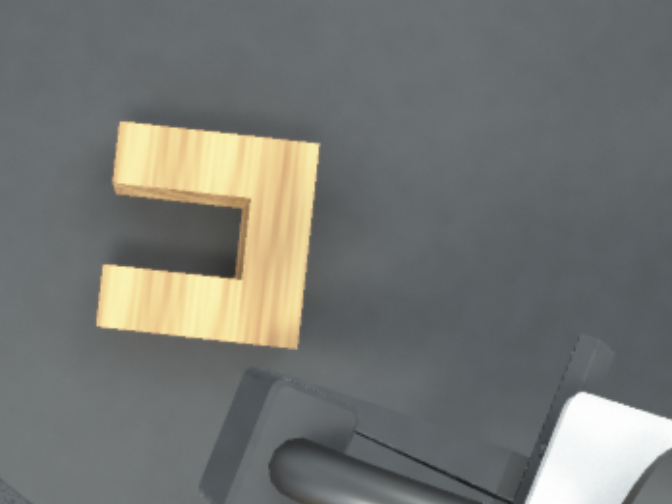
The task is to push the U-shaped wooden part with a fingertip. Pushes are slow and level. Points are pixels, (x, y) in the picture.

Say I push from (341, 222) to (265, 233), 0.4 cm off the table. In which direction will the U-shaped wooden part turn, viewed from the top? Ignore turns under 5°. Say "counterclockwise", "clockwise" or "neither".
neither

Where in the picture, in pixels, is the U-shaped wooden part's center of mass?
(216, 239)

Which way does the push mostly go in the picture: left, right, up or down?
left
